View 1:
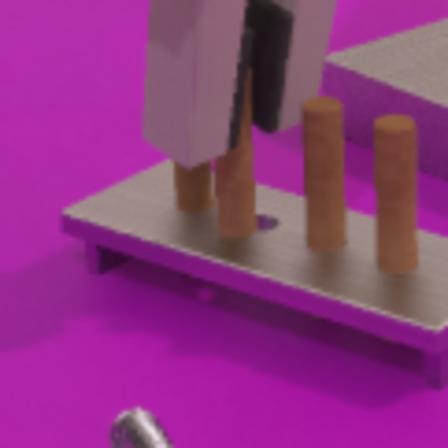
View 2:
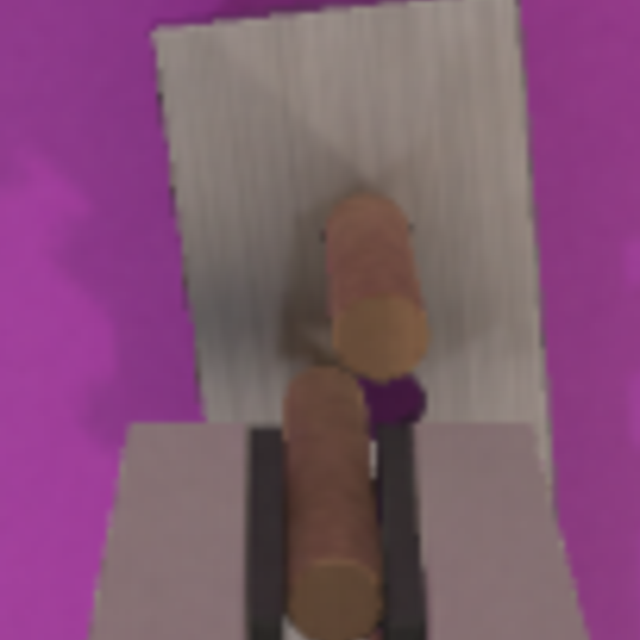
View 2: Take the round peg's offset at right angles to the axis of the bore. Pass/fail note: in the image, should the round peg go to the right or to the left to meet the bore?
To the right
